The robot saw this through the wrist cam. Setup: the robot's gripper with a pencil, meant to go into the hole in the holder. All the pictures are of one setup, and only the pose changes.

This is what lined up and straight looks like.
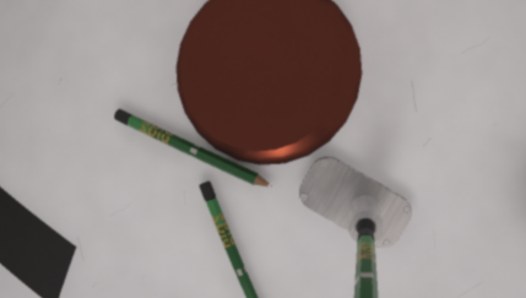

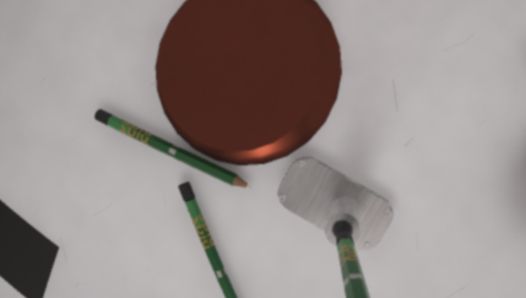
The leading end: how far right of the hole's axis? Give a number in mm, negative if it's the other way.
1.6
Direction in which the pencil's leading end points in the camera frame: [-0.02, -0.09, 1.00]
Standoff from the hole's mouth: 9.3 mm

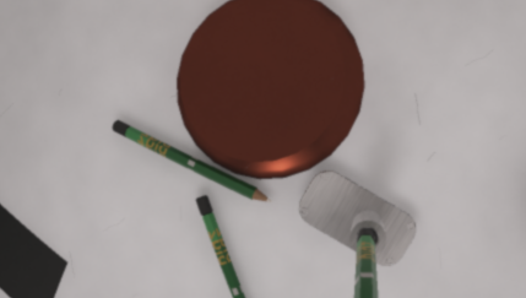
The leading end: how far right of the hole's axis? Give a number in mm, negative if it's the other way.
-1.0
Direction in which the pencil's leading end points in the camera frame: [0.09, -0.10, 0.99]
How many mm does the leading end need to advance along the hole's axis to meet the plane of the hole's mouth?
Unclear from nearly end-on: probably 0 to 11 mm. A side view would help.

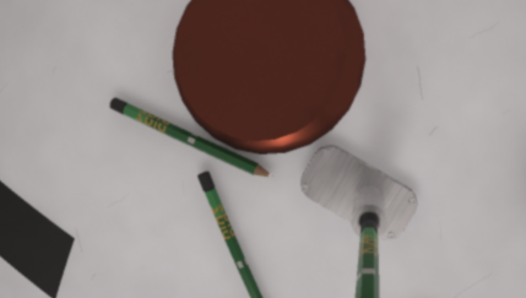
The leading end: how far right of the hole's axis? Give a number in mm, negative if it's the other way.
0.1
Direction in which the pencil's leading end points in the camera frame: [0.10, -0.15, 0.98]
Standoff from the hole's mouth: 6.6 mm
